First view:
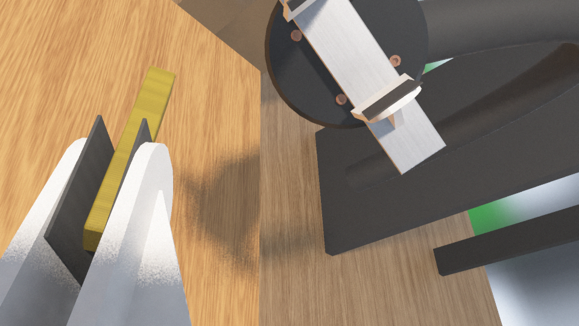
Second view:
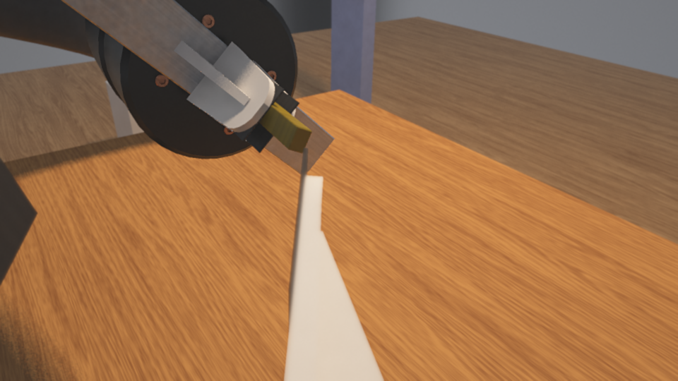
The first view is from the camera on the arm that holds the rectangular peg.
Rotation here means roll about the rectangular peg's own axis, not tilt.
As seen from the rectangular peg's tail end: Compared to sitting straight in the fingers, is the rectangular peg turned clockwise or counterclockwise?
Clockwise

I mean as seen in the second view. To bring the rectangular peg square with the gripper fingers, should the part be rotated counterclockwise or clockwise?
Clockwise
